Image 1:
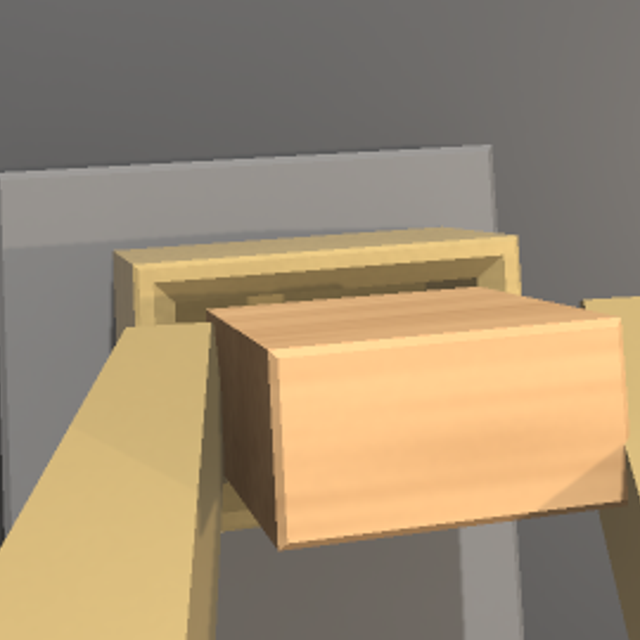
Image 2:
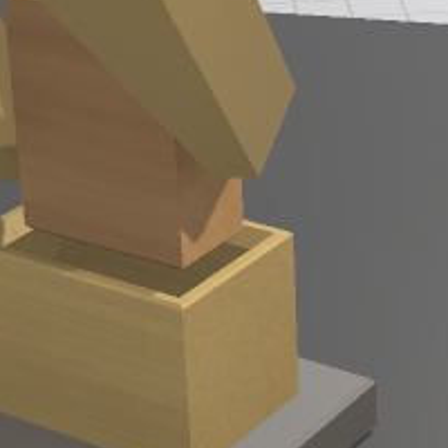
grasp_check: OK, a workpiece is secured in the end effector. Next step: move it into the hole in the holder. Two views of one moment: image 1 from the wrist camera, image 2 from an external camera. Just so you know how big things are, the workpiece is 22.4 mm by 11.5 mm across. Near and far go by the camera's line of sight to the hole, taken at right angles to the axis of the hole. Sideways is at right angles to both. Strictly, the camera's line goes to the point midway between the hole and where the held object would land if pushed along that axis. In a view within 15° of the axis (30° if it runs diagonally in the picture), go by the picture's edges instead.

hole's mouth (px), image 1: [340, 382]
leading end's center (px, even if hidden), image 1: [348, 369]
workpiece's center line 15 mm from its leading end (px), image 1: [398, 397]
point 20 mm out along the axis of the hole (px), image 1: [411, 425]
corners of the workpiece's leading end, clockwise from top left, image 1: [211, 314], [471, 292], [480, 422], [218, 451]
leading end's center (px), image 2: [133, 231]
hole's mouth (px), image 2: [124, 235]
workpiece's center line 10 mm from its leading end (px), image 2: [128, 150]
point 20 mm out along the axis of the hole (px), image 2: [112, 70]
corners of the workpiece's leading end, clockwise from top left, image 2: [31, 228], [89, 195], [237, 233], [182, 269]
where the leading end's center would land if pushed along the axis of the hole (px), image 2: [134, 233]
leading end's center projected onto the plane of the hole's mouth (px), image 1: [347, 369]

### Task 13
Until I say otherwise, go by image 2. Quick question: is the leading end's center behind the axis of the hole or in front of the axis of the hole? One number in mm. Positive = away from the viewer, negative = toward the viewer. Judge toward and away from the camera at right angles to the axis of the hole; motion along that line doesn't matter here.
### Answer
0.3

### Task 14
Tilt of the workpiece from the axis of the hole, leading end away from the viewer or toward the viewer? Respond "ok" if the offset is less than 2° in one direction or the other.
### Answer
ok
